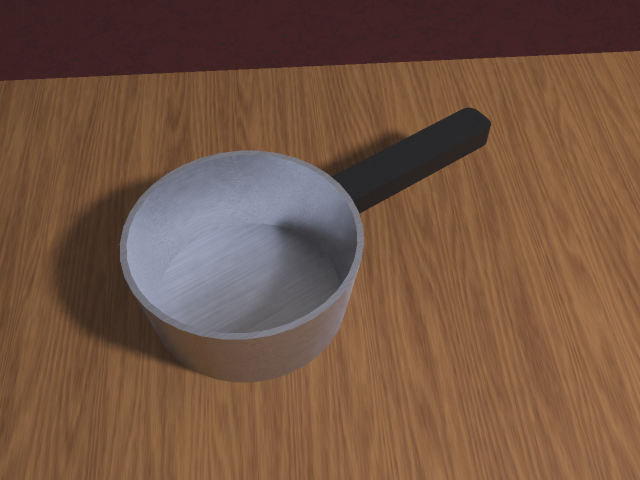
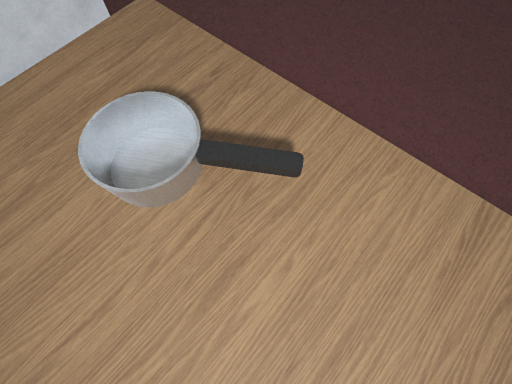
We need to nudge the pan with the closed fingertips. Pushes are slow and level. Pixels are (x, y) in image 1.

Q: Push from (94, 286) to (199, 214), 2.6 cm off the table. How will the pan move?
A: It slides, and turns clockwise by about 35° (seen from above).
